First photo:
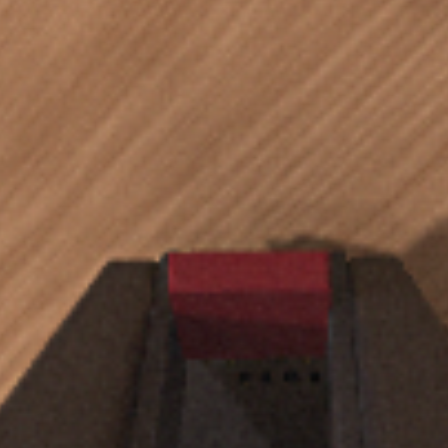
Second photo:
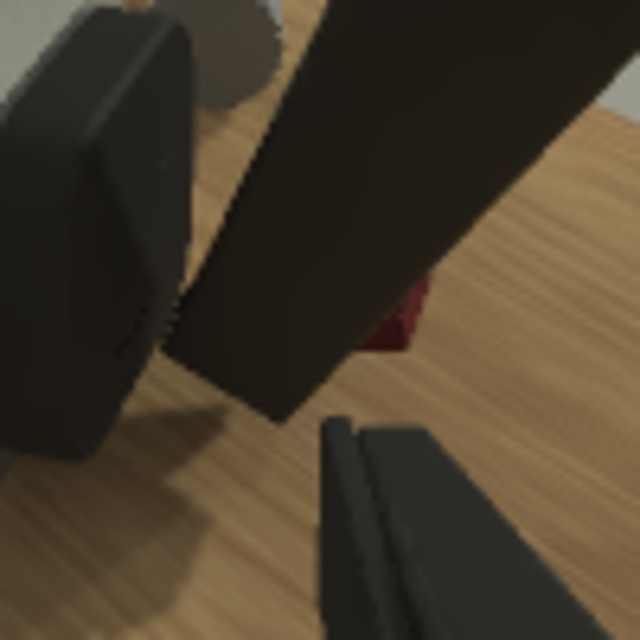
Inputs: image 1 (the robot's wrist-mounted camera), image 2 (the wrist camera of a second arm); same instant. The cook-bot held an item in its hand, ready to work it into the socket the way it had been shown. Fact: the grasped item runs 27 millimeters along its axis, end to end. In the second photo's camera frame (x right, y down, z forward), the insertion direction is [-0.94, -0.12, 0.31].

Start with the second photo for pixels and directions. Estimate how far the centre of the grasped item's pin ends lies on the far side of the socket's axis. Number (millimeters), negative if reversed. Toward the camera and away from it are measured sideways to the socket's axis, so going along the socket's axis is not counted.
3.0
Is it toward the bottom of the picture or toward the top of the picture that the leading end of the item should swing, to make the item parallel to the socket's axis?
up
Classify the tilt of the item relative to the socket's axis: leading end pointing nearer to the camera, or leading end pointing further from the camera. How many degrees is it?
further, 9°
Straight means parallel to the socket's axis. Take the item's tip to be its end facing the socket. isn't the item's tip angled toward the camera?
no
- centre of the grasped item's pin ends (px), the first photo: (256, 360)
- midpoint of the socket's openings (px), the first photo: (291, 376)
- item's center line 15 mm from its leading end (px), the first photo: (253, 313)
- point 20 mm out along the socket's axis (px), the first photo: (291, 263)
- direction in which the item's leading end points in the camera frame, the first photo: [-0.01, 0.53, 0.85]
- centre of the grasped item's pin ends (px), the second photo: (173, 312)
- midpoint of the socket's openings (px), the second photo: (136, 324)
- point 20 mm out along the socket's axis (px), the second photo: (320, 359)
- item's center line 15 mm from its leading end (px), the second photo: (306, 305)
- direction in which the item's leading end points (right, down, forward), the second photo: [-0.91, 0.12, 0.40]
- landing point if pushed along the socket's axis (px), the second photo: (146, 307)
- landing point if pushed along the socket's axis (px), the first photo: (257, 376)
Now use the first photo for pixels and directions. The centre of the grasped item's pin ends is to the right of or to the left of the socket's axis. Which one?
left
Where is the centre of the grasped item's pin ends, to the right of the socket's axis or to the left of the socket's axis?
left
